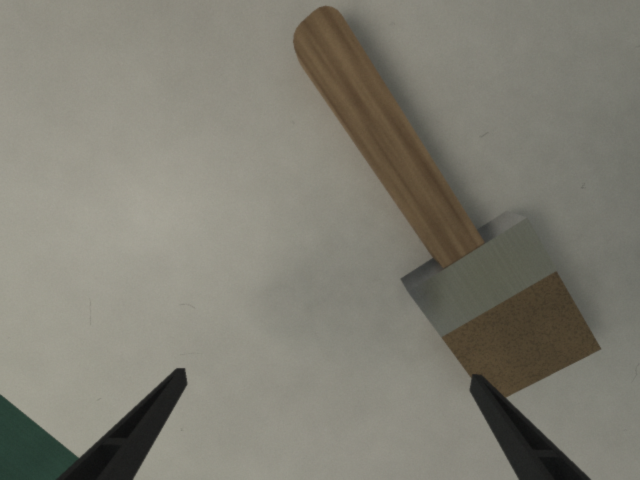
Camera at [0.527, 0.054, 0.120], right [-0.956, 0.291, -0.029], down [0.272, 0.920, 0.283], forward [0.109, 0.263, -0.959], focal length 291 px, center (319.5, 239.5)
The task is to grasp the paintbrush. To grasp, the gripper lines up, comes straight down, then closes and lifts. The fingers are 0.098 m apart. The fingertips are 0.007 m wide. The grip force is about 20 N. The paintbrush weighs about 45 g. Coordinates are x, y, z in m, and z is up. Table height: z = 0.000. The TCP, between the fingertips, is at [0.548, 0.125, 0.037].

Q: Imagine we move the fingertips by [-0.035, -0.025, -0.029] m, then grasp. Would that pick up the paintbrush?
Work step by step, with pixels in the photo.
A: Open fingertips: [272, 256] and [516, 259]
Their height above the table: 0.008 m
Way in: a finger hits the paintbrush at [529, 271].
Answer: No.
